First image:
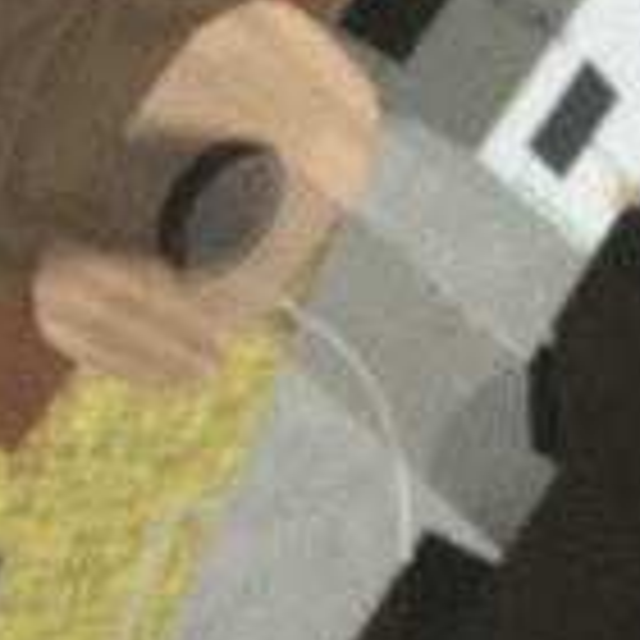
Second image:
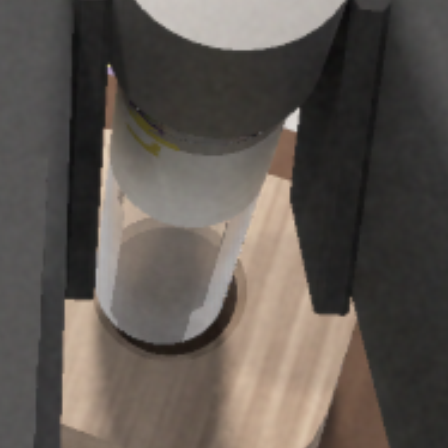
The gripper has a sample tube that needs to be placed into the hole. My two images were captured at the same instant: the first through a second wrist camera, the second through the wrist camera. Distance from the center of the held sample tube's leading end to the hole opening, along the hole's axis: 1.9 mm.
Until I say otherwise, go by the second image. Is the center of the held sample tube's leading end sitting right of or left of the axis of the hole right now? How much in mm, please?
Left, 0.8 mm
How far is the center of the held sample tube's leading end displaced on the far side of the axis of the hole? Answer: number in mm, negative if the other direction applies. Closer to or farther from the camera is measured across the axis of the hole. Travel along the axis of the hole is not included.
-0.4
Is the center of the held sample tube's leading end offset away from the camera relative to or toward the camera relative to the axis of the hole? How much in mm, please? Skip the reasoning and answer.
Toward, 0.4 mm
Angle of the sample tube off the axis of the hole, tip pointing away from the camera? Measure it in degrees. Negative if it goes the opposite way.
0
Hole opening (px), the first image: x=221, y=211
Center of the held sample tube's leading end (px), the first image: x=236, y=212
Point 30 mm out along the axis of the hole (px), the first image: x=479, y=395
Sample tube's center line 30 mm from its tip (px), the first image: x=484, y=426
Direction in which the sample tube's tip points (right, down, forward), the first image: [-0.63, -0.62, 0.47]
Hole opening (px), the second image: x=168, y=287
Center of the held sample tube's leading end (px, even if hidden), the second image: x=159, y=284
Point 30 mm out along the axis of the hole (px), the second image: x=167, y=158
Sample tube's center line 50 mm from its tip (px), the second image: x=215, y=33
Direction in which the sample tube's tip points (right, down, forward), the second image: [0.07, 0.45, 0.89]
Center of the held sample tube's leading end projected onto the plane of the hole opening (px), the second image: x=159, y=291
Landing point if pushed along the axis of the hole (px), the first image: x=221, y=202
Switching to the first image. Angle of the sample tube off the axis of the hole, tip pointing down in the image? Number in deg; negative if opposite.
-4
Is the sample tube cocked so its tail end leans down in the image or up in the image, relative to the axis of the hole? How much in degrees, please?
Down, 4 degrees
